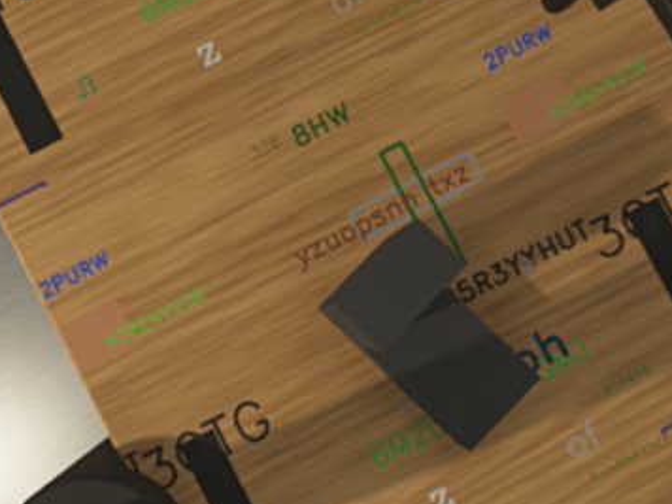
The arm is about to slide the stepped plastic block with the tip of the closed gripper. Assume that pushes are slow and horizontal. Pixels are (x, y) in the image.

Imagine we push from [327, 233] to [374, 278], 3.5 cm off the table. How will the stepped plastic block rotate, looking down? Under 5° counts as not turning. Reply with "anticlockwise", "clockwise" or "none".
none
